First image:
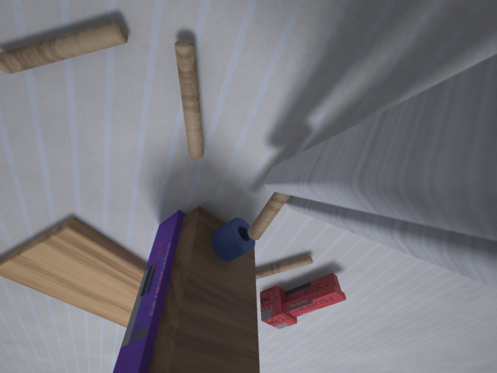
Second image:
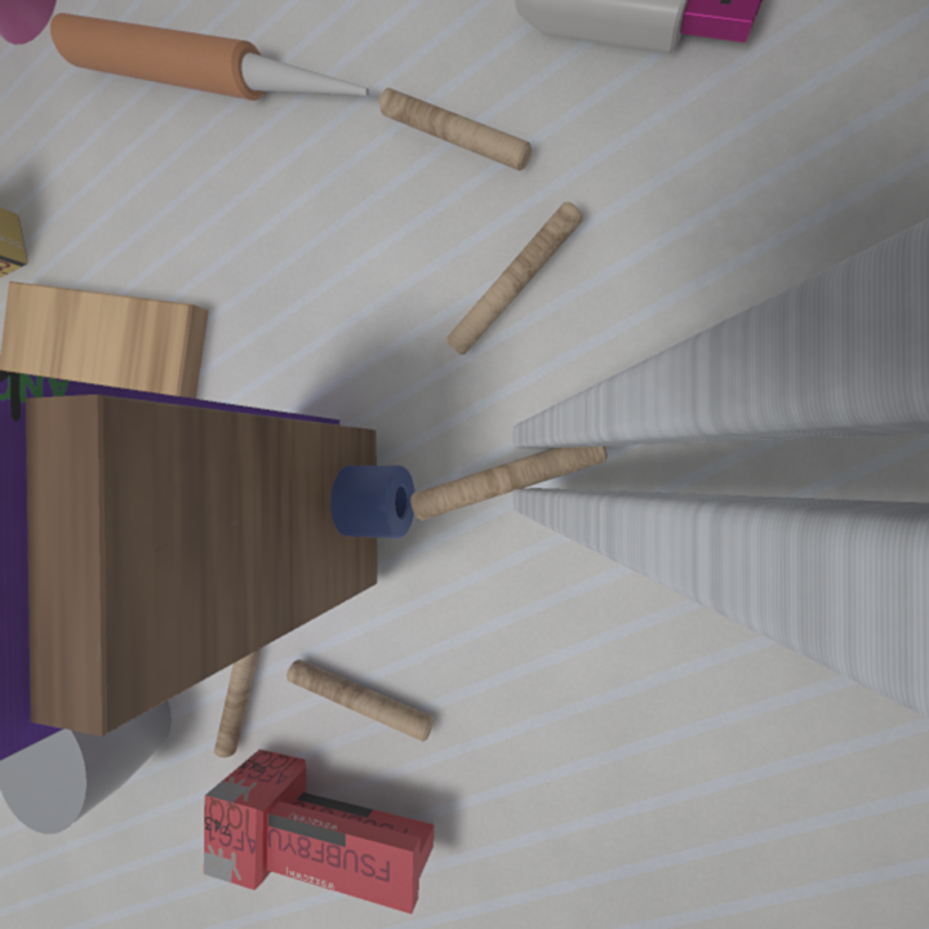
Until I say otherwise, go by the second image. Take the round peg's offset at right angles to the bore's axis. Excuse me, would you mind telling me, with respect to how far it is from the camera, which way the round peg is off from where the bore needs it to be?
Too near the camera
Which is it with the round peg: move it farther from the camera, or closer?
Move it farther from the camera, 2.7 mm.
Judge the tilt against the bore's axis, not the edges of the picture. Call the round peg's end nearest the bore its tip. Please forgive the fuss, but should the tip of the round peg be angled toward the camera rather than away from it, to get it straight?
No
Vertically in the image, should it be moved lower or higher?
Higher
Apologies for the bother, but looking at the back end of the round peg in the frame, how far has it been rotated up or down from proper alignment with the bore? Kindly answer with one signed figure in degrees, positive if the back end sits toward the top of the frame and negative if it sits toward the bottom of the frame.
+19°
